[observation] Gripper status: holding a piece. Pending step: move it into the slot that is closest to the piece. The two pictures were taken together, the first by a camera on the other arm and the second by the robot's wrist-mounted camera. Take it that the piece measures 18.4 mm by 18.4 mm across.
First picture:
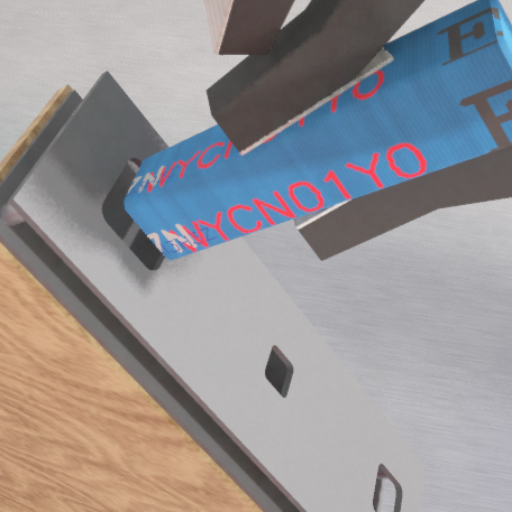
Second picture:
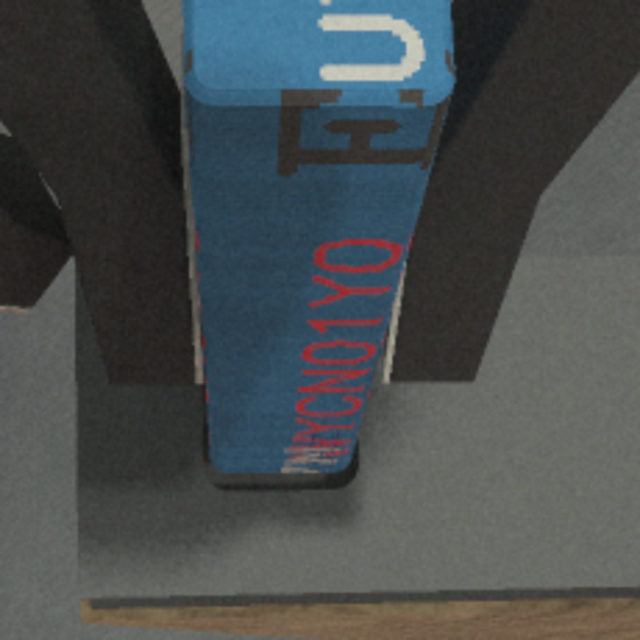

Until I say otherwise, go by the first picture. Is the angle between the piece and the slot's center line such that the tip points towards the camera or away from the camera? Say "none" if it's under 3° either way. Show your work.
Tip at [156, 209]
50 mm back along its center line: [374, 120]
If it were straight, that would be at [370, 138]
The difference has a component of 12.4 px away from the camera
At about 2.35 px/mm, that's 12.4 / 2.35 = 5.3 mm
Its back end leans asin(5.3 / 50) = 6° that way, so its tip points towards the camera
Answer: towards

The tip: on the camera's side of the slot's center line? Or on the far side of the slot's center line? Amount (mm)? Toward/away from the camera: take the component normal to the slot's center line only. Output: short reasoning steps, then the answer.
The first picture: tip at [156, 209], slot at [144, 213]
The second picture: tip at [279, 408], slot at [280, 414]
Let g be the gap along the axis, d the offset away from the first picture's camera, and s the offset downward in the first picture
s ≈ 0.0 mm
In the first picture it looks 2.8 mm out along the axis: 0.76 g + 0.66 d = 2.8
In the second picture it looks 0.7 mm out along the axis: 0.28 g + 0.88 d - 0.39 s = 0.7
Solving: g = 4.1 mm, d = -0.5 mm
Answer: camera's side, 0.5 mm

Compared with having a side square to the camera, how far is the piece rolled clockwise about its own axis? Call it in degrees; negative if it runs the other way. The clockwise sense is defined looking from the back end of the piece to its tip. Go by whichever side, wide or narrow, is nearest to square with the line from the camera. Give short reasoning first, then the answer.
Across its tip, its midline runs from [133, 182] to [177, 235]
Square to the camera, that would run from [141, 174] to [170, 244]
So it's rolled about 29° counterclockwise
Answer: -29

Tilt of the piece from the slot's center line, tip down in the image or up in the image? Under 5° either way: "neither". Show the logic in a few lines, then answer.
Tip at [156, 209]
50 mm back along its center line: [374, 120]
If it were straight, that would be at [370, 138]
The difference has a component of 16.1 px up in the image
At about 5.73 px/mm, that's 16.1 / 5.73 = 2.8 mm
Its back end leans asin(2.8 / 50) = 3° that way, so its tip points down in the image
Answer: neither

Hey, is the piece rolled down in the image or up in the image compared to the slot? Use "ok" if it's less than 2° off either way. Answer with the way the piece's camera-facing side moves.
ok
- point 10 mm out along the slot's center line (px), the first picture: [177, 202]
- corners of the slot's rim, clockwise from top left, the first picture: [133, 151], [185, 214], [155, 277], [97, 212]
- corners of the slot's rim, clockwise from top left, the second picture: [201, 339], [355, 337], [359, 489], [204, 492]
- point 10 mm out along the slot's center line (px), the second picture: [282, 392]
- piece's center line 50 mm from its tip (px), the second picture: [299, 183]
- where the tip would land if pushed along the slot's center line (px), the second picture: [278, 417]
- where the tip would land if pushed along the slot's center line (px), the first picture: [143, 213]
